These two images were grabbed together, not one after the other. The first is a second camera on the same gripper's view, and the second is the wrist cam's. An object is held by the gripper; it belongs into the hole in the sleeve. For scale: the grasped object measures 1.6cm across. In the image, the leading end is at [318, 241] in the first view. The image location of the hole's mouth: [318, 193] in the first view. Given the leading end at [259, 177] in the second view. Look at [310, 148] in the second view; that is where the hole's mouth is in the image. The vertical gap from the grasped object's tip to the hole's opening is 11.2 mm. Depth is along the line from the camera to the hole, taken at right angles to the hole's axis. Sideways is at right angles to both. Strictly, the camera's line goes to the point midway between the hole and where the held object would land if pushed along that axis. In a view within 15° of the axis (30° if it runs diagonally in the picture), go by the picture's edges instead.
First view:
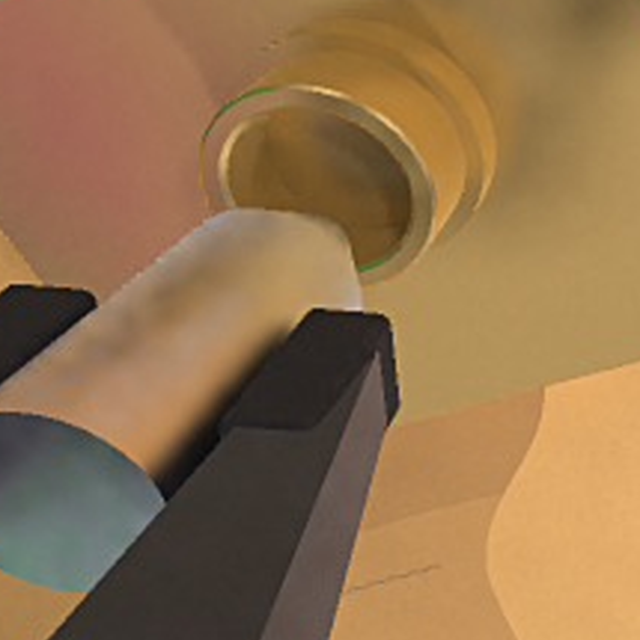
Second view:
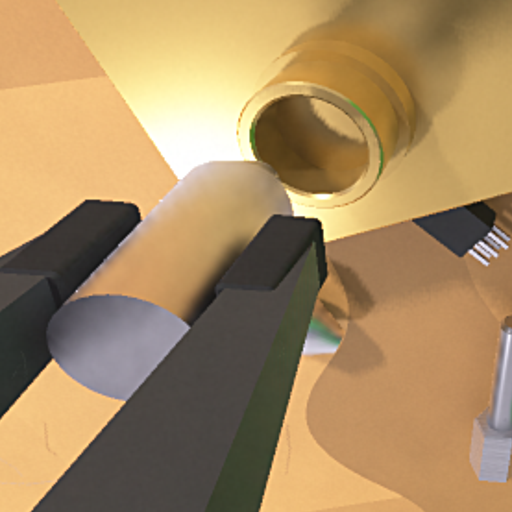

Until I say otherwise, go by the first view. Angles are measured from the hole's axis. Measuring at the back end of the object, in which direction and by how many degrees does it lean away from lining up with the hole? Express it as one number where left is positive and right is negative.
+3°
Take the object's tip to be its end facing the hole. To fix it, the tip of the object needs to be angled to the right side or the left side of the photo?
It needs to be angled to the left side.
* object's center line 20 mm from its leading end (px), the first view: [214, 344]
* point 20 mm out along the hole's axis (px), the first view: [235, 282]
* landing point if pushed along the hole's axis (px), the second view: [285, 147]
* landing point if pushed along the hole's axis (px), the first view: [359, 194]
